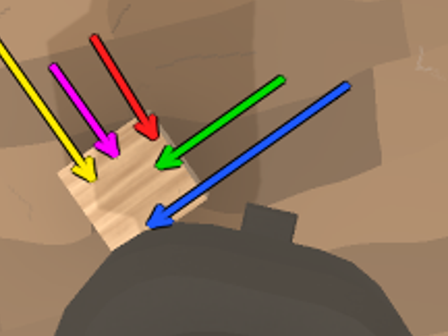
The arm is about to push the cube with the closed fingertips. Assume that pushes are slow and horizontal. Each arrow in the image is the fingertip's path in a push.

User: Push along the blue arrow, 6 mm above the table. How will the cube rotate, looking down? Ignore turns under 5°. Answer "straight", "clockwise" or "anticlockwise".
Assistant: clockwise

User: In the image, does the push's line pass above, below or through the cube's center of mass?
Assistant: Below it

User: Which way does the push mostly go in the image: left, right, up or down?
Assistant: left

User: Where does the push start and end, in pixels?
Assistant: From (346, 85) to (151, 224)
